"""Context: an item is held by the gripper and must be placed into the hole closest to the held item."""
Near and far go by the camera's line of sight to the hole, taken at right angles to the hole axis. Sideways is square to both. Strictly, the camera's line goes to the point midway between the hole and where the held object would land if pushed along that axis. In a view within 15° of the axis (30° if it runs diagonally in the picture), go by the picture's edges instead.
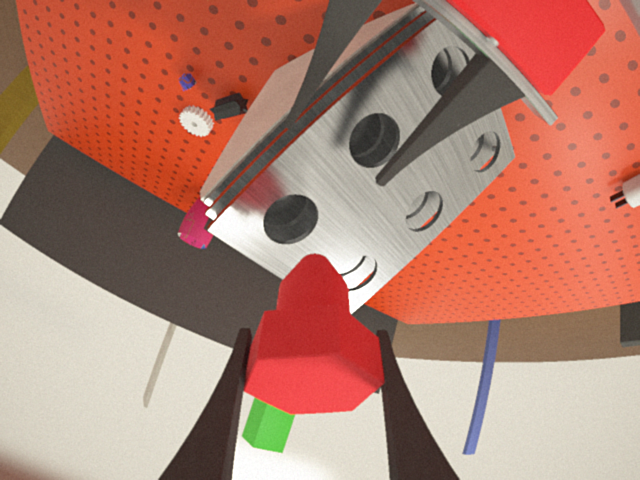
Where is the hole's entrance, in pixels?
(291, 220)

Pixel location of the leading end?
(314, 265)

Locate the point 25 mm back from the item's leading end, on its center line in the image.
(313, 306)

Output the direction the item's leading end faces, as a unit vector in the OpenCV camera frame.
[-0.01, -0.57, 0.82]

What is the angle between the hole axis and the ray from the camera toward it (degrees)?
35°

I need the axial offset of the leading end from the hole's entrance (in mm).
32 mm

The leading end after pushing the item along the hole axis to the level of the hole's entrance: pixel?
(294, 228)

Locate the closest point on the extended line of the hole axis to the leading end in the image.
(311, 256)

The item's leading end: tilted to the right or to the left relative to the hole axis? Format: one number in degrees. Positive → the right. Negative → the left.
20

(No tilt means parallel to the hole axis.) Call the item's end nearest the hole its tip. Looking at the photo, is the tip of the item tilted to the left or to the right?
To the right.

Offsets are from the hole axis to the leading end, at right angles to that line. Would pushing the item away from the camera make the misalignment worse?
Yes

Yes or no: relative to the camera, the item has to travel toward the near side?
Yes
